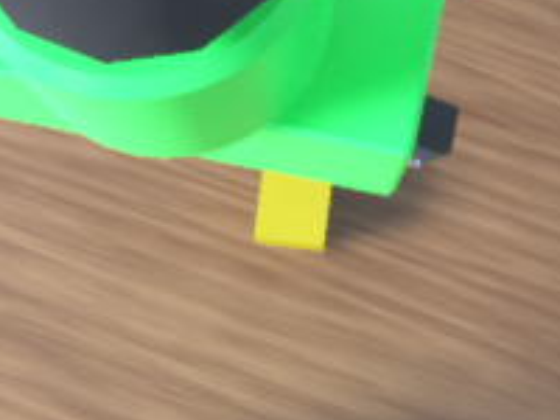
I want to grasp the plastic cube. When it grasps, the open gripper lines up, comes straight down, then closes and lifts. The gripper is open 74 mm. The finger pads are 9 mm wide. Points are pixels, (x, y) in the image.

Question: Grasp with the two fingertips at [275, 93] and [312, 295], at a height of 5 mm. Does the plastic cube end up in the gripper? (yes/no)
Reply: yes
